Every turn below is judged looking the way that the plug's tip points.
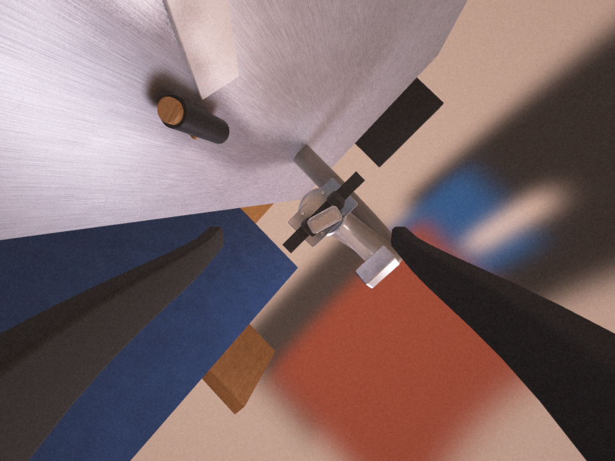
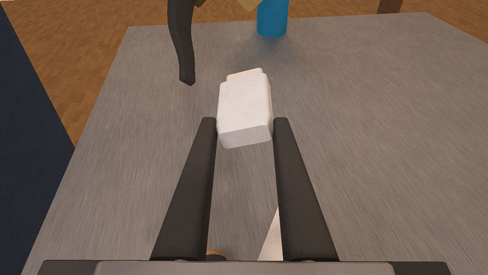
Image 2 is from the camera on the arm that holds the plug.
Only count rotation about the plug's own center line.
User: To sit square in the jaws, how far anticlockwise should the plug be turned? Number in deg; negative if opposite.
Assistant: -16
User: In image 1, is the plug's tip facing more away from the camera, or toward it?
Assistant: toward
